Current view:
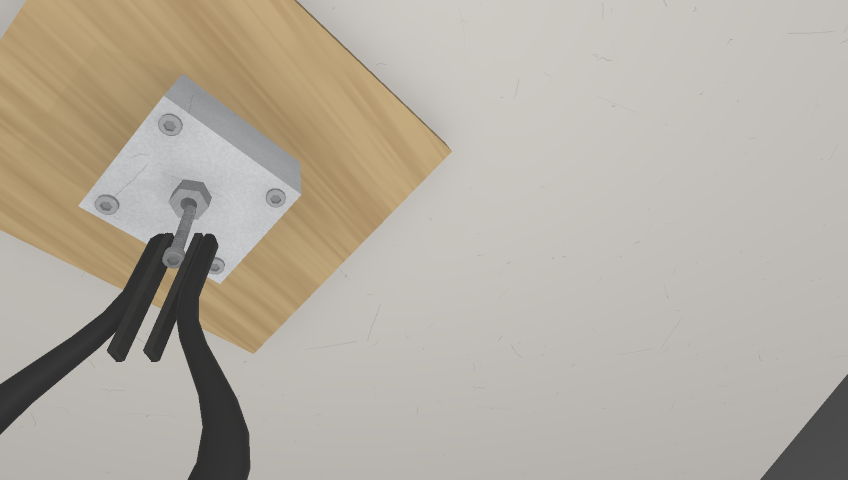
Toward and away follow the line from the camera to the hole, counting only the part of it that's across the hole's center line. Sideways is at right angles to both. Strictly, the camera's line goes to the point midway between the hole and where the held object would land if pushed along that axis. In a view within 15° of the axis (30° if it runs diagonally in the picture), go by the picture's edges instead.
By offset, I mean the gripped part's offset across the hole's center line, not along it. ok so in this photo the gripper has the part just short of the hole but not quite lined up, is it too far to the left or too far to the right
too far to the right
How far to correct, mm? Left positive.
1 mm
